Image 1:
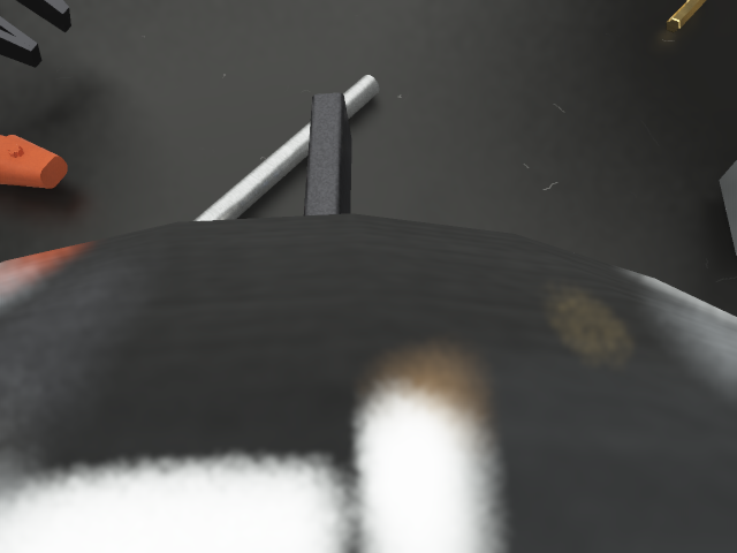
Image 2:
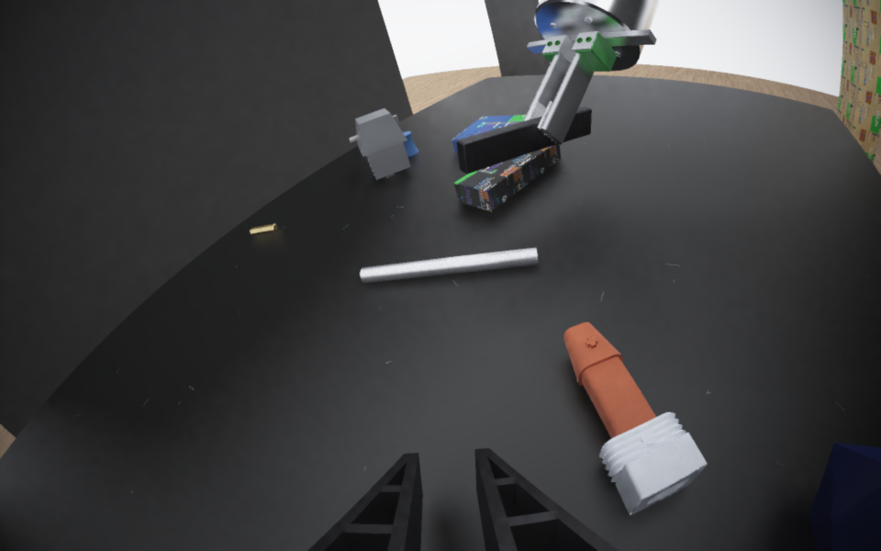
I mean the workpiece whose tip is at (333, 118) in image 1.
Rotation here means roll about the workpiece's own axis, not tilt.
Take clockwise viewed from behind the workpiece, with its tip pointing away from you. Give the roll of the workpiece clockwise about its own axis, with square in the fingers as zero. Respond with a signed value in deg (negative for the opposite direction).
-11

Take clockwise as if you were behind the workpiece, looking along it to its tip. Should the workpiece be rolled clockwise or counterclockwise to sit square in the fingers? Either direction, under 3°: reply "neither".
clockwise

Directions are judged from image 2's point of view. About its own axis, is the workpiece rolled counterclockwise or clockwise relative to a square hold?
clockwise

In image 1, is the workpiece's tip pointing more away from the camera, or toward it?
away

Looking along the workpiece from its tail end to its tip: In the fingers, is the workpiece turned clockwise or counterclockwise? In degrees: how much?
11° counterclockwise
